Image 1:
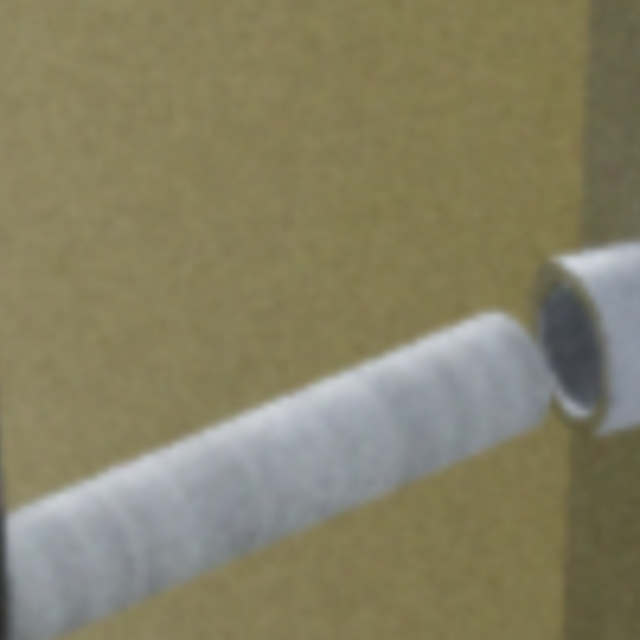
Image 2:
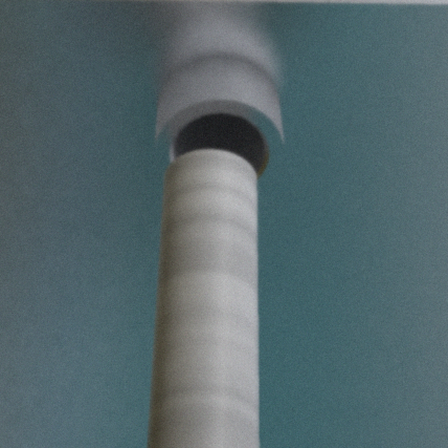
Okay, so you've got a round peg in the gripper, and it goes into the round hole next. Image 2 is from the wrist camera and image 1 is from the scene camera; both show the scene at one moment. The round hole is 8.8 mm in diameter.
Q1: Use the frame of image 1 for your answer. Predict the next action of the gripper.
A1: Tilt the round peg's tail end 8° toward the top of the picture and 11° to the far side, pivoting on its tip. Move the round peg 0.6 mm toward the top of the picture and 0.7 mm to the near side. Then slide it straight in.
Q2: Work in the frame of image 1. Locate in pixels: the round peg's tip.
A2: [508, 371]
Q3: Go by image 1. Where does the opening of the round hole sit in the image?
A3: [569, 348]
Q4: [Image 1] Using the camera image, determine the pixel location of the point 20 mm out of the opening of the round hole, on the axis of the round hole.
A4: [308, 408]
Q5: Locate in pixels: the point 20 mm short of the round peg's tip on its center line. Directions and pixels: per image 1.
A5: [282, 468]
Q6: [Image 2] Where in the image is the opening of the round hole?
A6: [219, 154]
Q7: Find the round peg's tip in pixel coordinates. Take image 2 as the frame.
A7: [210, 180]
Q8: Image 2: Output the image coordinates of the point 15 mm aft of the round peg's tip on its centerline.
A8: [206, 319]
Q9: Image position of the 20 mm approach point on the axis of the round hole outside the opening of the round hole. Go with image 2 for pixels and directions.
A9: [222, 297]
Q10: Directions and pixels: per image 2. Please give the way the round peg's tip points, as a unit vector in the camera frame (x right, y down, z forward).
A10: [0.02, -0.74, 0.68]
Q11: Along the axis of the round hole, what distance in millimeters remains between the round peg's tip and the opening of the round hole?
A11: 4.6 mm
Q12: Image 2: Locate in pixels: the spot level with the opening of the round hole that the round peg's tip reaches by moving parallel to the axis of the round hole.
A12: [210, 151]
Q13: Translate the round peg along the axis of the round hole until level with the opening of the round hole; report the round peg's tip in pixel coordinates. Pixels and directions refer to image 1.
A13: [566, 358]
